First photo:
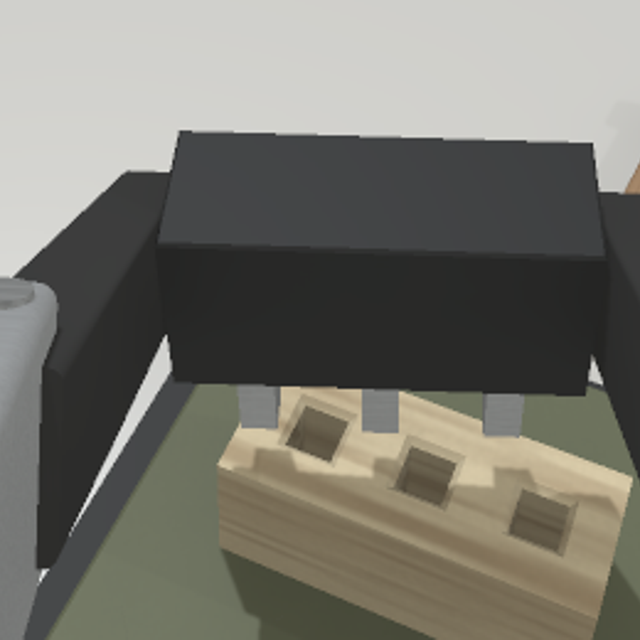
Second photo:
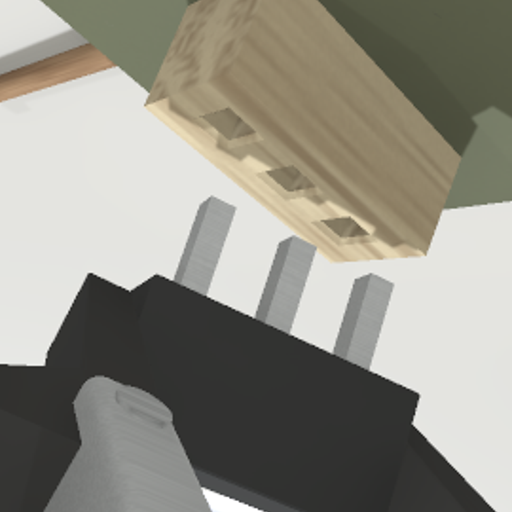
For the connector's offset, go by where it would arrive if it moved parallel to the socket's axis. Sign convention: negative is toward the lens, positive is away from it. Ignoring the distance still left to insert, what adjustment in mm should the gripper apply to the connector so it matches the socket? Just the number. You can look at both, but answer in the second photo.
-3.7
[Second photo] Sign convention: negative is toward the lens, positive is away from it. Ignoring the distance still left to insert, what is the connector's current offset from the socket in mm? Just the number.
3.7
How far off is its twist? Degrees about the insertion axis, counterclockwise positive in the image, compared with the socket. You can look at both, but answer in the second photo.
+19.4
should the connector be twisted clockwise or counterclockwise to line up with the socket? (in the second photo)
clockwise
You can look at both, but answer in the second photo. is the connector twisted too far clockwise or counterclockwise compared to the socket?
counterclockwise
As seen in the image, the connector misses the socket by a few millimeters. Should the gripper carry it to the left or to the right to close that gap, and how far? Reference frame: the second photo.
To the left, 3.9 mm
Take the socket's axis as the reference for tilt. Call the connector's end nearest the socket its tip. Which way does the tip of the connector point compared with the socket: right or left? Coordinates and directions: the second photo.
Left
